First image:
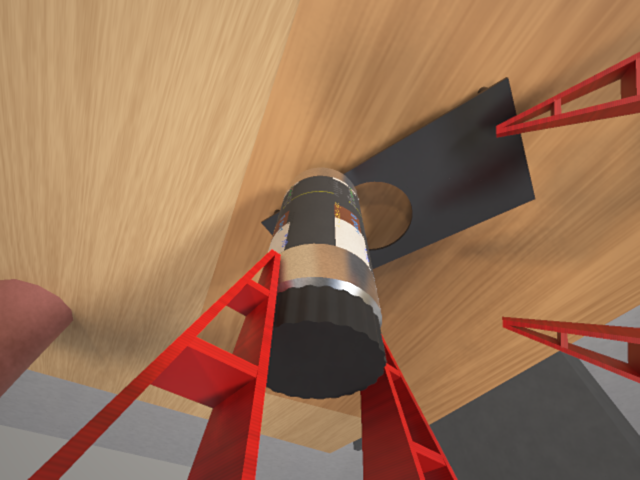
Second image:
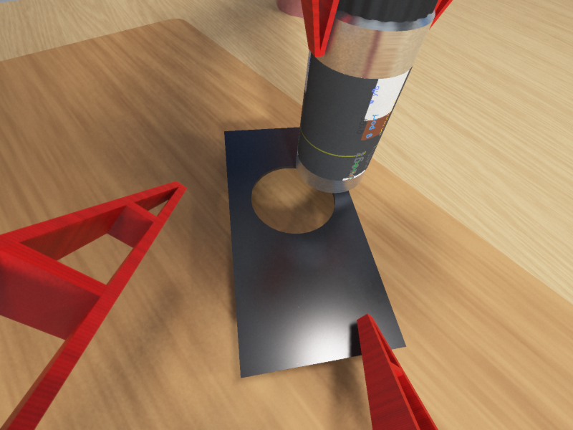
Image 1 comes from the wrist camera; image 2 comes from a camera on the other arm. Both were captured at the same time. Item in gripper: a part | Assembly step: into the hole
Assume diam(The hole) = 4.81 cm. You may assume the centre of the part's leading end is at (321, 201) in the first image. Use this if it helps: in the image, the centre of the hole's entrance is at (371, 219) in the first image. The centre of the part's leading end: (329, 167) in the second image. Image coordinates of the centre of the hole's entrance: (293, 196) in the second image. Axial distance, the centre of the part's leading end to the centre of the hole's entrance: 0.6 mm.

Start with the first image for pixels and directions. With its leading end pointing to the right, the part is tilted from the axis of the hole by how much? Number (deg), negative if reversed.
-1.2
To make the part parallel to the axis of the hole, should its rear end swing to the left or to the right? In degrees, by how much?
left, 1.2 deg
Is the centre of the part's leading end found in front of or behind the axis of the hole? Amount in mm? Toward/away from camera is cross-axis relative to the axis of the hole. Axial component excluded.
in front, 15.0 mm
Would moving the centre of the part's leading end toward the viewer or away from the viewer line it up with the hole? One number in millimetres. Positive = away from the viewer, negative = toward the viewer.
15.0
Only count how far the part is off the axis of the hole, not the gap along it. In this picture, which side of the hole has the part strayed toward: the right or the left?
It has strayed toward the left.
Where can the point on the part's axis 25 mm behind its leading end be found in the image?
(320, 224)
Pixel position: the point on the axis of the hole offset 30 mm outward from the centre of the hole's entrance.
(378, 248)
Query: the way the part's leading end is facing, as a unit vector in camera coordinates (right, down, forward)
[0.02, -0.58, 0.81]
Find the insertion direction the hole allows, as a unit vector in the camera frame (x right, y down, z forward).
[0.04, -0.58, 0.81]
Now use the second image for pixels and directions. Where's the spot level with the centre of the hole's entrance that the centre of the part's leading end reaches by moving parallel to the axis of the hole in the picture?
(329, 168)
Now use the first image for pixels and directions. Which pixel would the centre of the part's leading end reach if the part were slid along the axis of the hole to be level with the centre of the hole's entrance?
(321, 201)
